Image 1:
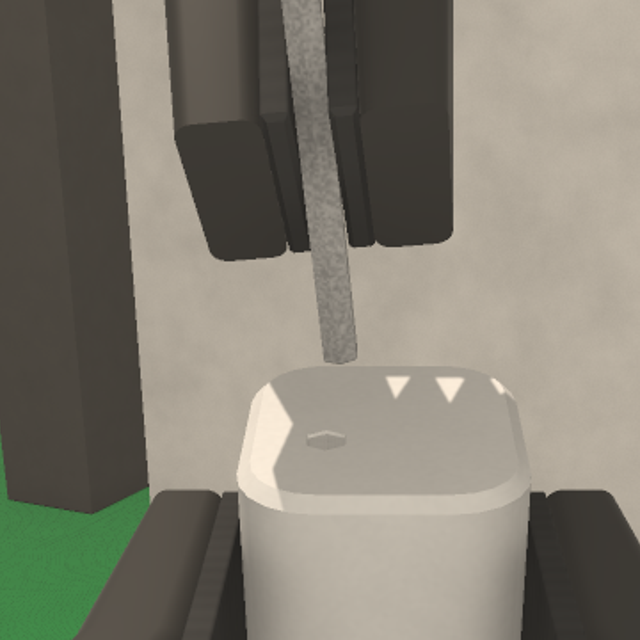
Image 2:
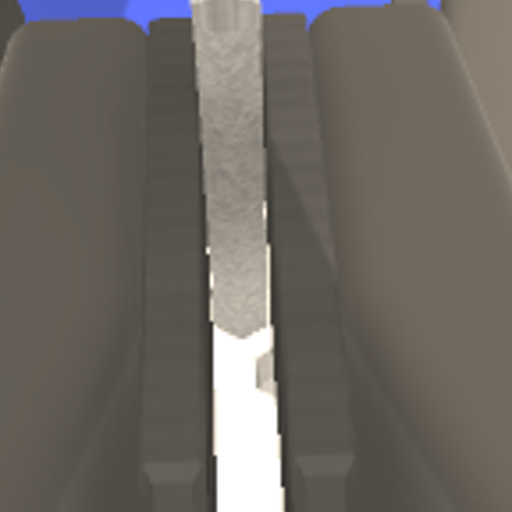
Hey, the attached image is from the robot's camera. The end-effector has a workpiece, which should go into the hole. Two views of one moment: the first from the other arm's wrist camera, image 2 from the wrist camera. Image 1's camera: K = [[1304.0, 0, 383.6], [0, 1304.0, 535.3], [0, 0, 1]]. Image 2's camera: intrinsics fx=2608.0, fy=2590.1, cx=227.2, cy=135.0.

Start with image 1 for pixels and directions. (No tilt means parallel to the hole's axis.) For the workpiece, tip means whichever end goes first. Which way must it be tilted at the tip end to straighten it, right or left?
left

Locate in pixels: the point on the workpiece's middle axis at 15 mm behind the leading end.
(322, 189)

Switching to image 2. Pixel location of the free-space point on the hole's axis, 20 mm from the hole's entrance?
(246, 214)

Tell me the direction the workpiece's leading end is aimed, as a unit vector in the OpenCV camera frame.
[0.02, 0.47, 0.88]

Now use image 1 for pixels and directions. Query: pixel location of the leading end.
(341, 358)

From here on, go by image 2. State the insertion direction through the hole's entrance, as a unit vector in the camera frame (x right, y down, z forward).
[0.11, 0.47, 0.87]

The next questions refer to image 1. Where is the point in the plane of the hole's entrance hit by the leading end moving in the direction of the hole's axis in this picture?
(342, 440)

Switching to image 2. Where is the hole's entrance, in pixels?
(282, 369)

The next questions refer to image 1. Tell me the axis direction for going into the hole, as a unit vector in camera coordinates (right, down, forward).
[0.00, 0.86, 0.50]

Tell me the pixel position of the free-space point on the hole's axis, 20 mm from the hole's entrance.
(320, 225)

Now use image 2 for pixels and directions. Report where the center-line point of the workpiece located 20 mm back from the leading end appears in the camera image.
(233, 142)

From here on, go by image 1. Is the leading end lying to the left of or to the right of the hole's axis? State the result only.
Right

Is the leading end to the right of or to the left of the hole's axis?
Right

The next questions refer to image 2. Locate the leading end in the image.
(241, 314)

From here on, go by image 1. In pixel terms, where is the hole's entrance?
(325, 440)

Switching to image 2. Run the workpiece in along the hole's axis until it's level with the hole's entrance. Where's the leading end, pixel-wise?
(256, 372)

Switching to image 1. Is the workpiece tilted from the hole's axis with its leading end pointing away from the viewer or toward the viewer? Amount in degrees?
0 degrees

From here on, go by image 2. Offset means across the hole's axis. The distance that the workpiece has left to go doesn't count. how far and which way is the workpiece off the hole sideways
1.5 mm left
